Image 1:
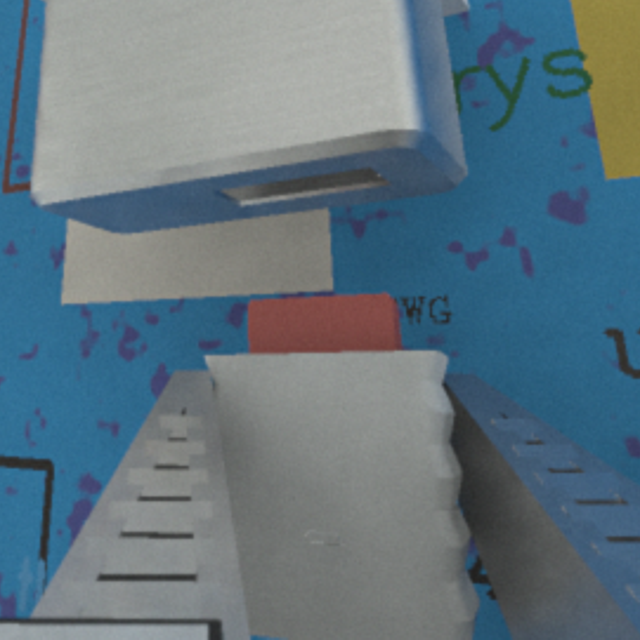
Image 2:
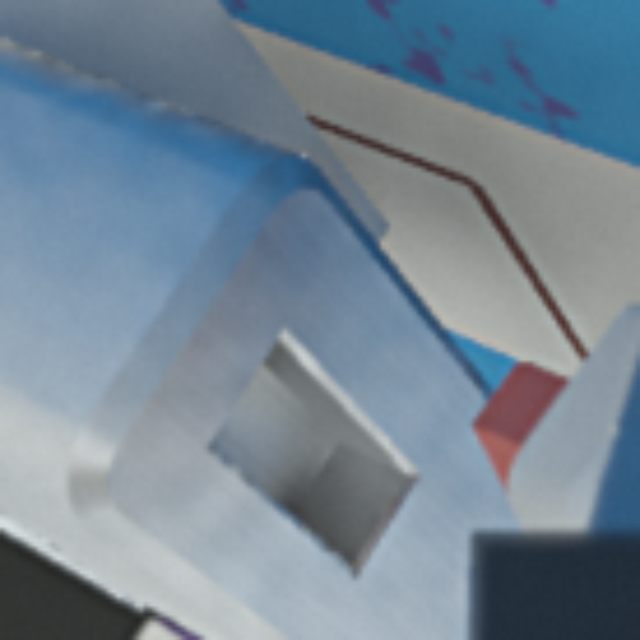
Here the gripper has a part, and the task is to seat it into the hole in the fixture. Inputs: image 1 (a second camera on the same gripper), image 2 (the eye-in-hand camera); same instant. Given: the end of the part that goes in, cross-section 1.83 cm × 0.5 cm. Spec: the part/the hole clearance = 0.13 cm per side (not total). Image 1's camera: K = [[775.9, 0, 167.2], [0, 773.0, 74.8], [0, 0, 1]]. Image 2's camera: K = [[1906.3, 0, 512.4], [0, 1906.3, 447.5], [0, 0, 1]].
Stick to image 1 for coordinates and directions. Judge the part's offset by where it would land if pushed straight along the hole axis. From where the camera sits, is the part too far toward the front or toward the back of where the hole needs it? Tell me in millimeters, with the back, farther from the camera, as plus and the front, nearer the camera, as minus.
+5.1 mm
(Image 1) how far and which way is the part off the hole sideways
1.9 mm right
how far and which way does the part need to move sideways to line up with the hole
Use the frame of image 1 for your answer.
1.9 mm left
